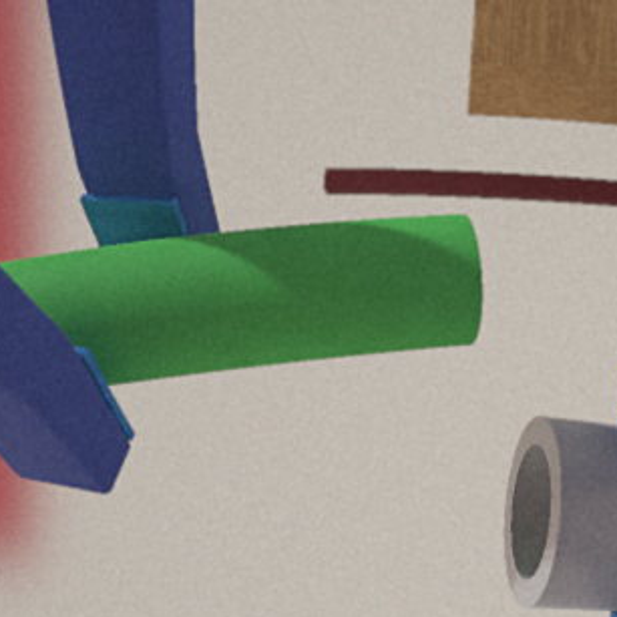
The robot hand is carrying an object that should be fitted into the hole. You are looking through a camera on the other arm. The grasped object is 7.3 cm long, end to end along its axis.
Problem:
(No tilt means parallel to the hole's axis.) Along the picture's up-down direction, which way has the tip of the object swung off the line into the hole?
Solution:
Upward
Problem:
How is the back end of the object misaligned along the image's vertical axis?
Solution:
Tilted down
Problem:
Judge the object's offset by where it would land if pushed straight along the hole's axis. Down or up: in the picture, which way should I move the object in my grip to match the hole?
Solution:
down
